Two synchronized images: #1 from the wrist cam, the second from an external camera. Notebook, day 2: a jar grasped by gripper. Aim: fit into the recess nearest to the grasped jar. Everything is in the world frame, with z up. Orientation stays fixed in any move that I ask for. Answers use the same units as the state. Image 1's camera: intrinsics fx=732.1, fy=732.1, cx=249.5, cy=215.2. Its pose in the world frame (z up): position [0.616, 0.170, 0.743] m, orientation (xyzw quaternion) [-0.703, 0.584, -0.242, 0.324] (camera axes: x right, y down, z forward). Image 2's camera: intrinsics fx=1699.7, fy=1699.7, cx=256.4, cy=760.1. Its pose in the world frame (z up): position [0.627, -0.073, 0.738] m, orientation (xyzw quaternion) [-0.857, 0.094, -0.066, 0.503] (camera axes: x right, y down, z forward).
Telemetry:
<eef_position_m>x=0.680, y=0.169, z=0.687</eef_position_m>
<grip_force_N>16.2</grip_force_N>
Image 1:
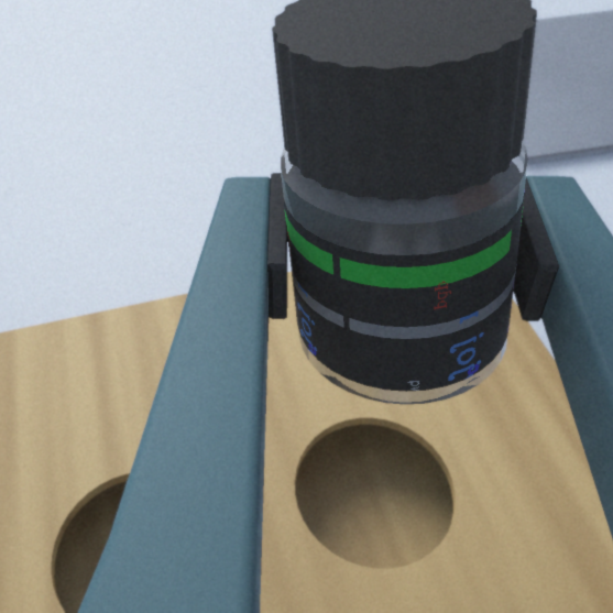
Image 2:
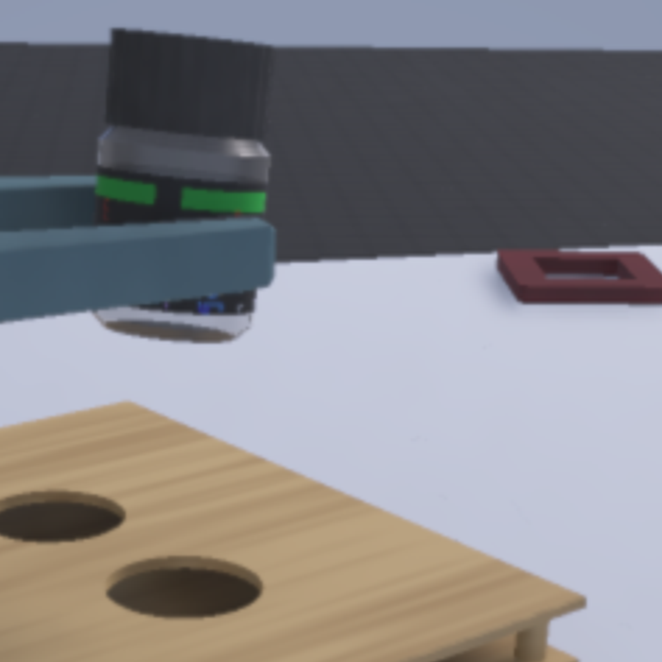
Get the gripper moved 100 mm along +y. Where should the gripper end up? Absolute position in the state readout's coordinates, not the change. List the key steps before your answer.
Now at x=0.680, y=0.169, z=0.687
Move by x=0.000, y=0.100, z=0.000
x: 0.680 + 0.000 = 0.680
y: 0.169 + 0.100 = 0.269
z: 0.687 + 0.000 = 0.687
Answer: x=0.680, y=0.269, z=0.687
